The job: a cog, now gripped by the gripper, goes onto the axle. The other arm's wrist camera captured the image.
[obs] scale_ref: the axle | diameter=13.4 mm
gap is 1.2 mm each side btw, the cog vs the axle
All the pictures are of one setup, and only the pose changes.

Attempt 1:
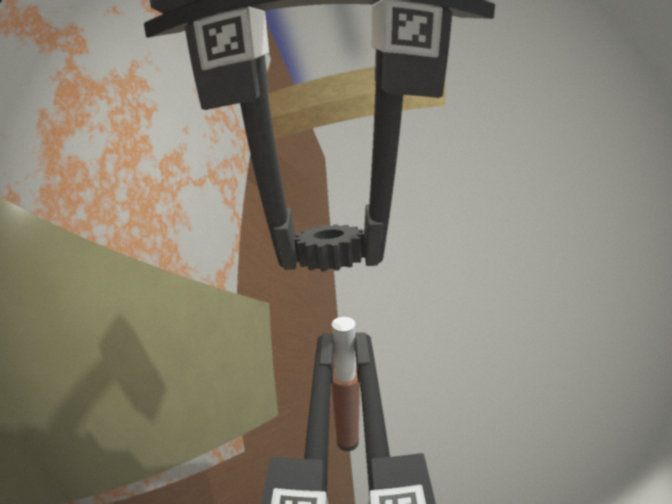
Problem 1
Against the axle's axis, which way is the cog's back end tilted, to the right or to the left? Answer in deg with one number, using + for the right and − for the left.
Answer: -2

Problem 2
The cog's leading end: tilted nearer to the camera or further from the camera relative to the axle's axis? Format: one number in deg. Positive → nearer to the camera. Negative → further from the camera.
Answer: 0

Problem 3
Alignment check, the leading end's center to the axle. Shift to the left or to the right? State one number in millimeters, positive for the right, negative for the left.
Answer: 5
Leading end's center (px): (331, 256)

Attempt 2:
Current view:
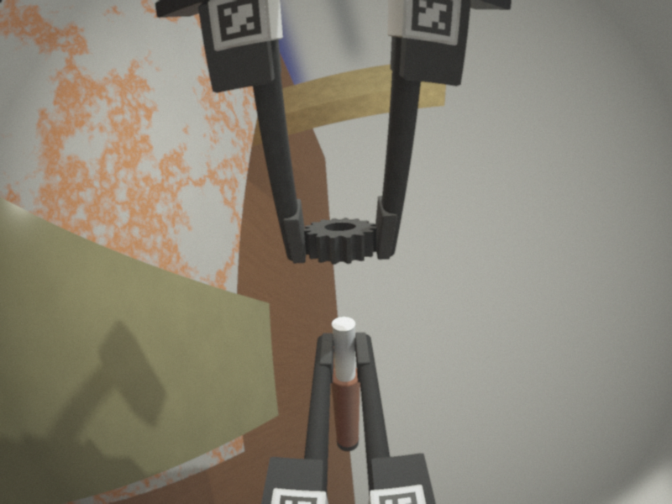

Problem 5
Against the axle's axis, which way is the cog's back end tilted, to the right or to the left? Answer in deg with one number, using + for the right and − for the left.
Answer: 0

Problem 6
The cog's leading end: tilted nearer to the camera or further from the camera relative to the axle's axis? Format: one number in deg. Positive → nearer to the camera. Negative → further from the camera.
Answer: 0

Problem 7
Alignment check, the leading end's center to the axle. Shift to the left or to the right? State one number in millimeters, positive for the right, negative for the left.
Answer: 0
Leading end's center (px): (340, 250)
